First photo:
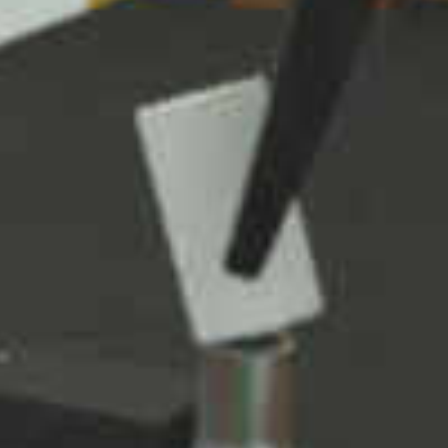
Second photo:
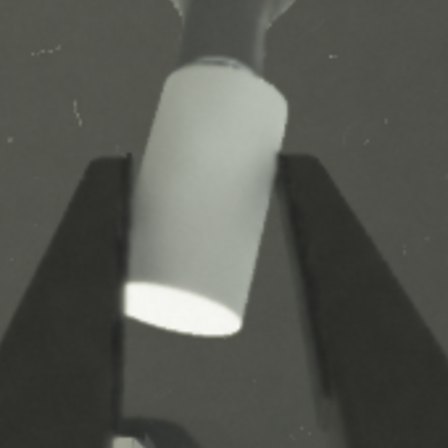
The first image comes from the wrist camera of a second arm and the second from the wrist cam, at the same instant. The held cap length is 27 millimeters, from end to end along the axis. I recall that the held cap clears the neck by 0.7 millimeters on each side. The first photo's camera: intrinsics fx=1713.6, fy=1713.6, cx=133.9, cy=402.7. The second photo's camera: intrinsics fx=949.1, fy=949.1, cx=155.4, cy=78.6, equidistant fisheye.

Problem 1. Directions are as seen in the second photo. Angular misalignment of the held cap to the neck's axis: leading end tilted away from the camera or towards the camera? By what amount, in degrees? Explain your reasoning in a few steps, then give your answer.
If it were straight, the held cap would be seen about 43° from end-on
It's seen about 61° from end-on
Its rear end leans 61 - 43 = 18° away from the camera, so its leading end points towards the camera
Final answer: Towards, 18°

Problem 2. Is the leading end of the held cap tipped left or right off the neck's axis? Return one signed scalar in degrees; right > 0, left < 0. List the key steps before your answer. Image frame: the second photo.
Leading end at (226, 98)
20 mm back along its center line: (188, 249)
If it were straight, that would be at (212, 225)
The difference has a component of 21.0 px left
At about 9.13 px/mm, that's 21.0 / 9.13 = 2.3 mm
Its rear end leans asin(2.3 / 20) = 7° that way, so its leading end points right
Final answer: 7

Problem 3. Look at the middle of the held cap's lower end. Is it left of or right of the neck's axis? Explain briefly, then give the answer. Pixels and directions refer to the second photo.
Leading end at (226, 98), neck at (216, 92)
Gap along the axis ≈ 2.5 mm
Pushed straight on, it lands at (227, 84)
Its miss has a component of 10.1 px right
Scale that way ≈ 8.06 px/mm
Offset = 10.1 / 8.06 = 1.3 mm
Final answer: Right
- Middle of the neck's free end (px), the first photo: (246, 339)
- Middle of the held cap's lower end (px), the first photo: (259, 323)
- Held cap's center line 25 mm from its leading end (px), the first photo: (205, 115)
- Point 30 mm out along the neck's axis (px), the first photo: (256, 86)
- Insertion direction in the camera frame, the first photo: [-0.01, 0.94, 0.34]
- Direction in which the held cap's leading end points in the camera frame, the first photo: [0.26, 0.95, 0.17]
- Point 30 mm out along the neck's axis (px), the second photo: (191, 289)
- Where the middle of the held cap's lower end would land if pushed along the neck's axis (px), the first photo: (258, 343)
